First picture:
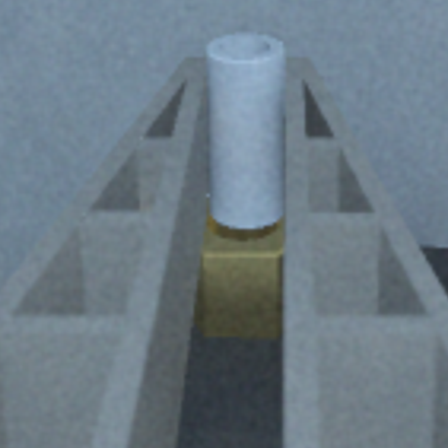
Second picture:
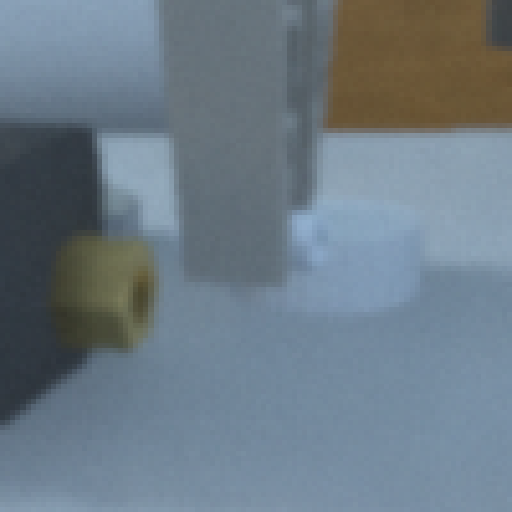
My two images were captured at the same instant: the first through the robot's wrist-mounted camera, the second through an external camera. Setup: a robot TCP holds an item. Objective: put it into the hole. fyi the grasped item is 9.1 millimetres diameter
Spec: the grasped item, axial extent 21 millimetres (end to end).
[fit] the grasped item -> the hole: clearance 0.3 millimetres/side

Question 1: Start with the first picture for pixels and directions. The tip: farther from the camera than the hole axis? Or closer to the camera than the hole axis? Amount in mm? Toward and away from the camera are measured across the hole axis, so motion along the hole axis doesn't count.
Closer, 10.6 mm
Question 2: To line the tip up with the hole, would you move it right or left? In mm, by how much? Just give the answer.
Left, 0.6 mm
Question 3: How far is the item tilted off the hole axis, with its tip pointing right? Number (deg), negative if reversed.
0
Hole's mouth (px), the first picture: [243, 221]
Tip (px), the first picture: [247, 208]
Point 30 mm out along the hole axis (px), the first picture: [241, 6]
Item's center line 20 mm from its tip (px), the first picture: [245, 54]
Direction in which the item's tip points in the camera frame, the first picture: [0.00, 0.96, 0.29]
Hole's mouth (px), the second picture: [141, 296]
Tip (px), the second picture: [186, 235]
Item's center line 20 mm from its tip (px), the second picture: [313, 242]
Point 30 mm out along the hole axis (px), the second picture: [328, 310]
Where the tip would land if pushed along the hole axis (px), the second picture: [138, 232]
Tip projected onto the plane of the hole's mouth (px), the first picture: [248, 265]
